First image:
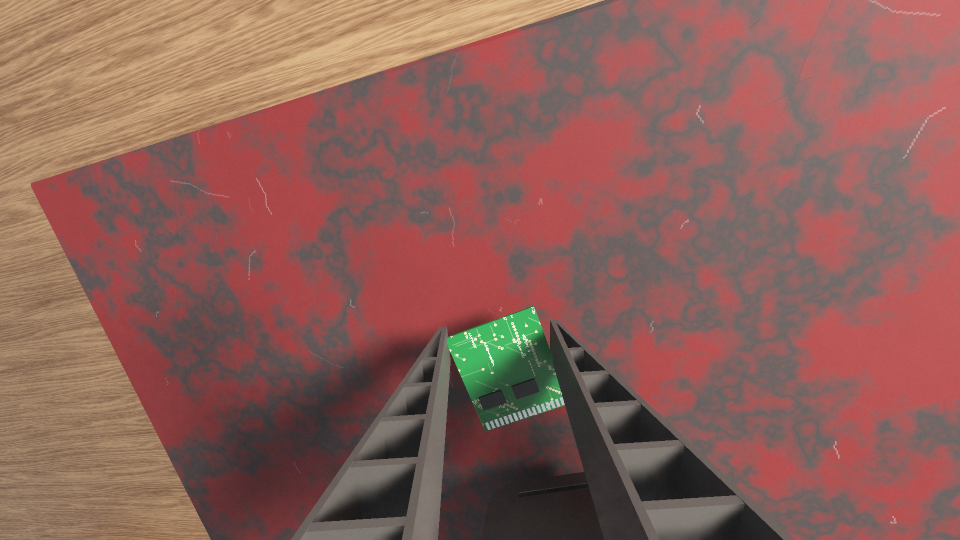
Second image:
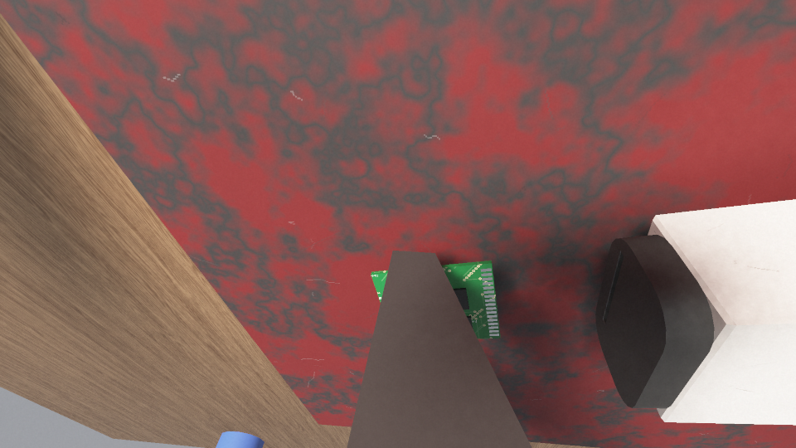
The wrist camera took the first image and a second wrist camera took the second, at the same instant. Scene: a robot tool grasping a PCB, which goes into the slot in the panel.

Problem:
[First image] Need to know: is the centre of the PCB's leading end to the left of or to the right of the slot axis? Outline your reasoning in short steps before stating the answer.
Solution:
Leading end at (527, 416), slot at (559, 489)
Gap along the axis ≈ 37.9 mm
Pushed straight in, it lands at (556, 490)
Its miss has a component of 3.0 px left
Scale that way ≈ 2.33 px/mm
Offset = 3.0 / 2.33 = 1.3 mm
Answer: left
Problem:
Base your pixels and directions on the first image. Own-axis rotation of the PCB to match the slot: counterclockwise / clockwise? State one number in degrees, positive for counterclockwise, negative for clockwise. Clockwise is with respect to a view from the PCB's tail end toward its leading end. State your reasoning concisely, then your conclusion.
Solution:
Across its leading end, its midline runs from (485, 430) to (569, 402)
Matched to the slot, that would run from (486, 425) to (570, 408)
So it's rolled about 12° counterclockwise
Answer: -12
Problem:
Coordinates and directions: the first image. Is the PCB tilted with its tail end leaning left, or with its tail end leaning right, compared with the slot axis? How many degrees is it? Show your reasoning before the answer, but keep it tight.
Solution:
Leading end at (527, 416)
30 mm back along its center line: (501, 353)
If it were straight, that would be at (501, 353)
The difference has a component of 0.1 px left
At about 2.55 px/mm, that's 0.1 / 2.55 = 0.0 mm
Its tail end leans asin(0.0 / 30) = 0° that way
Answer: 0°
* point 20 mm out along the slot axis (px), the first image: (544, 451)
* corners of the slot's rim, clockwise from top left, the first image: (519, 492), (602, 480), (603, 485), (518, 496)
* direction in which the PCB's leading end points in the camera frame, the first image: [0.36, 0.91, 0.21]
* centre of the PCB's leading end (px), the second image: (496, 301)
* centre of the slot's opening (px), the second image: (611, 291)
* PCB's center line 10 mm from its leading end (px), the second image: (468, 303)
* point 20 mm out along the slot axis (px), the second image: (548, 295)
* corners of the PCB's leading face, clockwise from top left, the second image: (491, 260), (492, 263), (500, 338), (500, 334)
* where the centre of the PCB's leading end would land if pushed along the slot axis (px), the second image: (611, 294)
